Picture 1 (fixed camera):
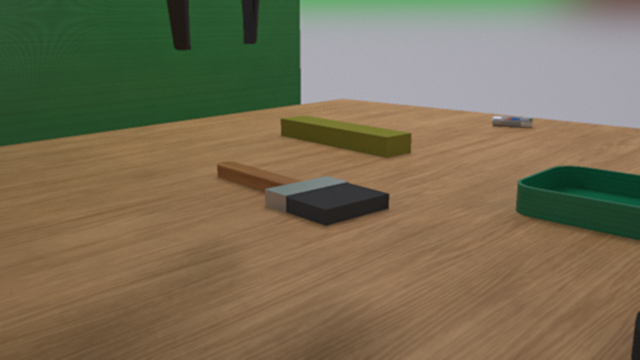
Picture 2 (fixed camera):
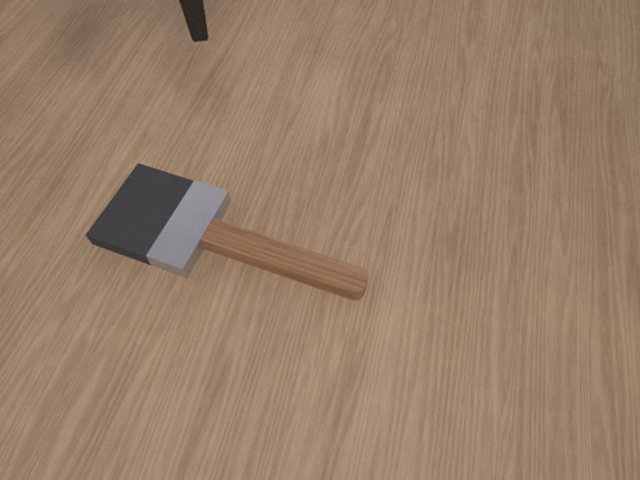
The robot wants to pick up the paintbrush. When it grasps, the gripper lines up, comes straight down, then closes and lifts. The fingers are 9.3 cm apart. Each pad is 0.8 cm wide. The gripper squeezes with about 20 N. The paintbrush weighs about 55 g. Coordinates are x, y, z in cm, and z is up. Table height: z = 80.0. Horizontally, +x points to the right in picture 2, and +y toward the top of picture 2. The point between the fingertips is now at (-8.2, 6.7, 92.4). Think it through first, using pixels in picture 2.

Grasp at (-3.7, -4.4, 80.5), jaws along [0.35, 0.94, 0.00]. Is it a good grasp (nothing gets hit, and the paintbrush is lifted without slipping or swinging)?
Open fingertips: (249, 325) and (306, 206)
Their height above the table: 0.5 cm
Way in: clear.
The fingers overlap it by 0.7 cm from their tips.
Width at the pads: 1.7 cm
Once gripped, the pads press on it head-on.
Weight: about 55 g
Center of mass: (202, 231), 5.7 cm horizontally from the middle of where it's gripped
The pads can hold that.
Answer: Yes
